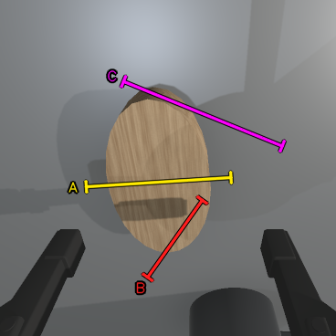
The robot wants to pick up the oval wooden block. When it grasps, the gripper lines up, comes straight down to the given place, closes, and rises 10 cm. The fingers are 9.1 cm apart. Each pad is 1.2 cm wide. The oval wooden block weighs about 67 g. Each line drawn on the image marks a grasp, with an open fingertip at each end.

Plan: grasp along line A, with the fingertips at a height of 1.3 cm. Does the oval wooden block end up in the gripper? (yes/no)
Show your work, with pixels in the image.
Open fingertips: (86, 186) and (231, 177)
Way in: clear.
The fingers overlap it by 0.9 cm from their tips.
Width at the pads: 5.9 cm
Once gripped, the pads press on it head-on.
Weight: about 67 g
Center of mass: (161, 179), 0.0 cm horizontally from the middle of where it's gripped
The pads can hold that.
Answer: yes
